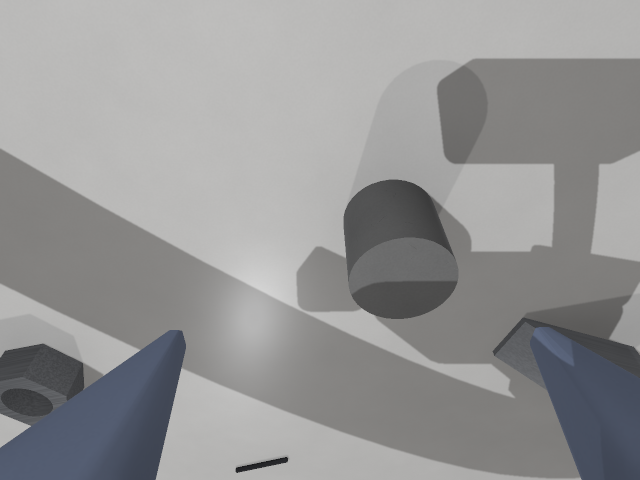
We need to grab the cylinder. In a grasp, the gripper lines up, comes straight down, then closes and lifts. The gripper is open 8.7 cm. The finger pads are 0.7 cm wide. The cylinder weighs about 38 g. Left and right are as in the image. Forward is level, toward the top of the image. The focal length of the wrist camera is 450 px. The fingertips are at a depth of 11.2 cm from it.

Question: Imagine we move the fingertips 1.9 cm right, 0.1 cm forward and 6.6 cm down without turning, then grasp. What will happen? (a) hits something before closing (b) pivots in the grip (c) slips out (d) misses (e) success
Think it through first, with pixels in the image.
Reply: Open fingertips: (277, 195) and (514, 194)
Their height above the table: 1.2 cm
Way in: clear.
The fingers overlap it by 2.5 cm from their tips.
They meet a corner or a slope.
That's too steep for friction to hold.
Answer: c

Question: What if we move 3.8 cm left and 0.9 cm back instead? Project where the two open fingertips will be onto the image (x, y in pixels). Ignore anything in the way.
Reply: (45, 361) and (379, 358)

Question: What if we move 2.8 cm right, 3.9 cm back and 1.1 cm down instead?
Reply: (300, 392) and (570, 389)

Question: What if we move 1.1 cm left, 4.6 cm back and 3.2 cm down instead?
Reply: (196, 354) and (432, 351)

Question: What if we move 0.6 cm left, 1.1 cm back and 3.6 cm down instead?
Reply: (196, 274) and (461, 272)

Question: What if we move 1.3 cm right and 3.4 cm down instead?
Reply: (251, 253) and (532, 250)

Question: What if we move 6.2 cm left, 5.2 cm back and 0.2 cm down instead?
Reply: (21, 443) and (292, 440)

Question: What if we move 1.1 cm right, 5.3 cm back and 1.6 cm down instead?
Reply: (255, 403) and (503, 400)
